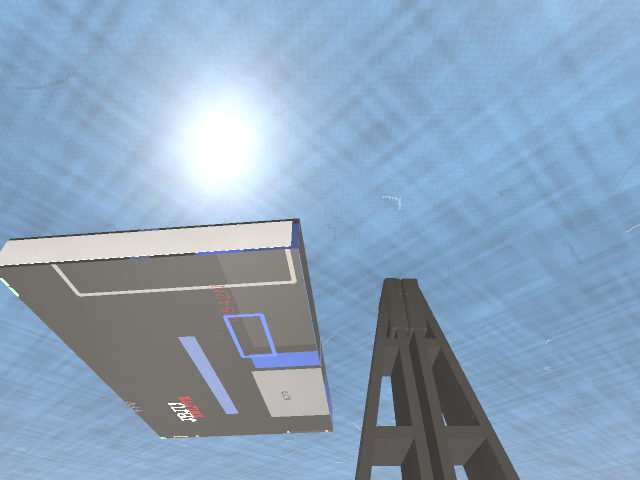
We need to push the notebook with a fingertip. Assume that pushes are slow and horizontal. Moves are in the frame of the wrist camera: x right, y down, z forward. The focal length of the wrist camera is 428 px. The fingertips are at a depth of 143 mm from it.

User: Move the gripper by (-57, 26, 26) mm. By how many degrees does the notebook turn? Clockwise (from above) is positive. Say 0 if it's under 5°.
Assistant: 0

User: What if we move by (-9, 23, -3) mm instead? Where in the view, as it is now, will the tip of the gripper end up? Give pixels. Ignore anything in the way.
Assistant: (370, 366)

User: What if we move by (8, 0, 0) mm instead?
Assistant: (419, 293)

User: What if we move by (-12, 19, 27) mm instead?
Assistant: (354, 332)

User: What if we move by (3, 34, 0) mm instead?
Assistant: (405, 396)
